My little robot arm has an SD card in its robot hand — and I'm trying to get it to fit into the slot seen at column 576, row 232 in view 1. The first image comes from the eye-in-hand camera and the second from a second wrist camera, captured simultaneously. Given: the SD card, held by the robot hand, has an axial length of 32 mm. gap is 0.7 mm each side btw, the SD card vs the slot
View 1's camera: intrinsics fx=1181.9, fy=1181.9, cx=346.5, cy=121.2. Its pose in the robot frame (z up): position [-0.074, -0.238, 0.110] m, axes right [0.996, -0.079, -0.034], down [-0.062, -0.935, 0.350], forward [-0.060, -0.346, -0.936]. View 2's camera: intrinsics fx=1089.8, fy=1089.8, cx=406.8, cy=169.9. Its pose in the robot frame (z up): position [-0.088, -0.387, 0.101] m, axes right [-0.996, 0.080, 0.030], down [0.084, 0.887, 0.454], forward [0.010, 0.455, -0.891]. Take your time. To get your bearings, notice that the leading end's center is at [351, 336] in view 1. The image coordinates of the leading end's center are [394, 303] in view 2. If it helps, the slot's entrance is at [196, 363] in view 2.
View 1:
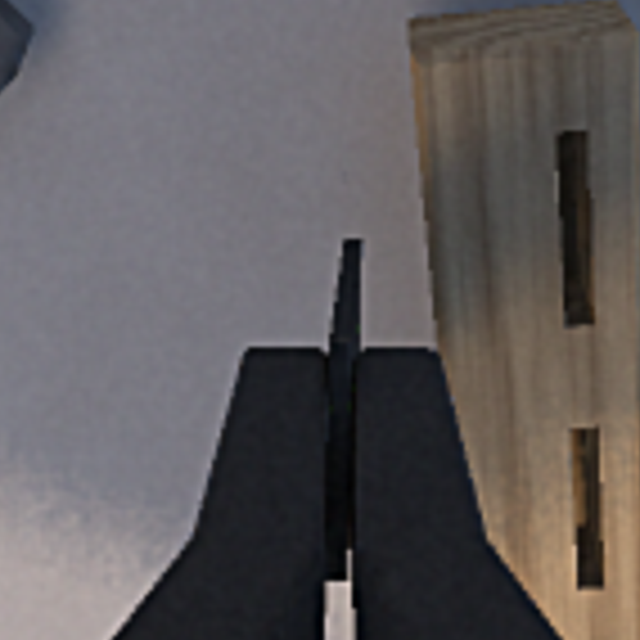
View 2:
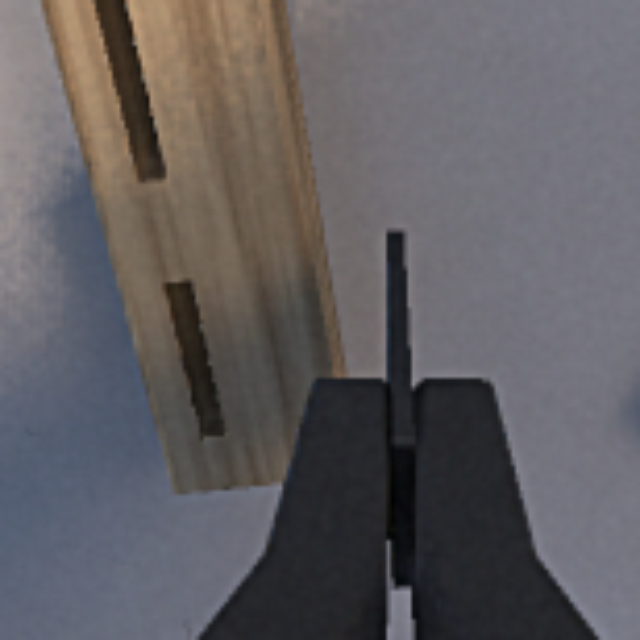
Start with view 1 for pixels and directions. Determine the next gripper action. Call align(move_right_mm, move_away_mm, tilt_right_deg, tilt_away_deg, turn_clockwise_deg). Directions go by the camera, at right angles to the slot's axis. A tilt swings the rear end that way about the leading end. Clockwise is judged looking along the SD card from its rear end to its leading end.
align(27.7, -8.2, -1, 9, -7)
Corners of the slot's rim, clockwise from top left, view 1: [556, 133], [587, 130], [594, 325], [565, 327]
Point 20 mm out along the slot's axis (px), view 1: [604, 317]
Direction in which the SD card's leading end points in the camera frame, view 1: [0.04, -0.19, 0.98]
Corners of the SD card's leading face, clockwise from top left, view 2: [386, 229], [404, 229], [401, 369], [386, 370]
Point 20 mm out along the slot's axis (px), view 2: [172, 468]
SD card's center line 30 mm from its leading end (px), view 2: [402, 505]
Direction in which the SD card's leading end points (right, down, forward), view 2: [-0.04, -0.60, 0.80]
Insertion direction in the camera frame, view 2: [-0.03, -0.45, 0.89]
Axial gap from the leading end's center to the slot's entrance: 4.4 mm
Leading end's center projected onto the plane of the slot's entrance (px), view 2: [393, 284]
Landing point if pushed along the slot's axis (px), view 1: [352, 317]
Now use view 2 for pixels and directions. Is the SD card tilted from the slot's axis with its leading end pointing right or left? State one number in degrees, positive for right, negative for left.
-2
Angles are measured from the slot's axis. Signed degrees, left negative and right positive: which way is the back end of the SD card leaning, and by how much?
+2°
